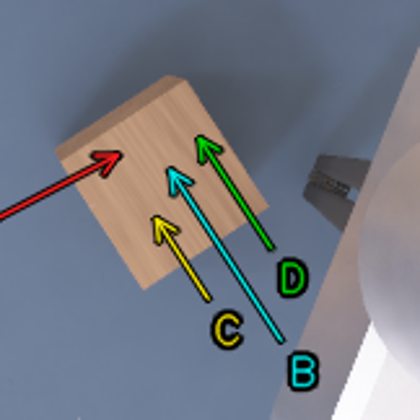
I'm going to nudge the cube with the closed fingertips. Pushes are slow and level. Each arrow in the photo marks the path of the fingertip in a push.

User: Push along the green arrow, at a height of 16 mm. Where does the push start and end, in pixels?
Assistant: From (271, 248) to (199, 138)

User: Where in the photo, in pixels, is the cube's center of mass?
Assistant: (156, 176)

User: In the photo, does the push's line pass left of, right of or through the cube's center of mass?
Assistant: Right of it

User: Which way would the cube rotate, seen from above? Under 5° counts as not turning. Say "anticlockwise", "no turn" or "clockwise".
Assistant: anticlockwise
